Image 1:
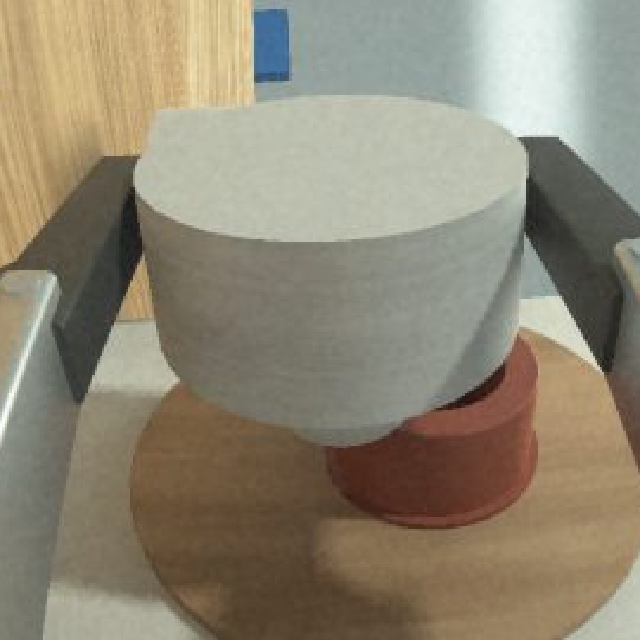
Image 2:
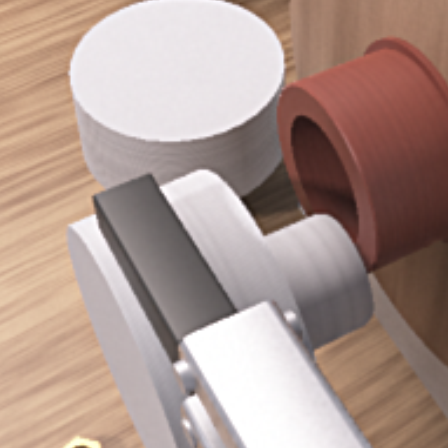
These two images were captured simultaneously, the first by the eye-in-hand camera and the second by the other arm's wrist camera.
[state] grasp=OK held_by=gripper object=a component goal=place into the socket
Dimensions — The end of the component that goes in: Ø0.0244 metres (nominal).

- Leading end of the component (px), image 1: (343, 400)
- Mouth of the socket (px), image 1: (433, 363)
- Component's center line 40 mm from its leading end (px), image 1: (331, 192)
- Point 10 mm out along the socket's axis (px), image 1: (434, 319)
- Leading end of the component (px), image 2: (344, 267)
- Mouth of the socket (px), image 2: (323, 180)
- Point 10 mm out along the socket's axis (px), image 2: (278, 199)
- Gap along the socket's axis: 0.1 mm
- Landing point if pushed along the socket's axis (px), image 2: (344, 267)
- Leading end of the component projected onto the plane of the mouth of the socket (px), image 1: (343, 401)
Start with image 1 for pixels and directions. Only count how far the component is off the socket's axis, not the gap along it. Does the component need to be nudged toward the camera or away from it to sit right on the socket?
Away from it
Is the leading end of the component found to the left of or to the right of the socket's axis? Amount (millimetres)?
Left, 16.5 mm
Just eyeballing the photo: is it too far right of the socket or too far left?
It's too far left.
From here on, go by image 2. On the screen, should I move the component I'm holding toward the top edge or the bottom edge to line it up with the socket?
top
